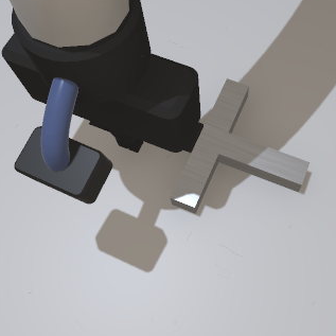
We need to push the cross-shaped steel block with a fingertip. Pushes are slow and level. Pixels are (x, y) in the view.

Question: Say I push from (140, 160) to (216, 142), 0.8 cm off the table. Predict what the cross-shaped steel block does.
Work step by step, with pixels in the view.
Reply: In the view, it goes mostly right.
The center of mass is at (211, 143).
The push's line passes through the center of mass.
Pushing right, through the center of mass, slides it with almost no turn.
Answer: It slides along with almost no turn.
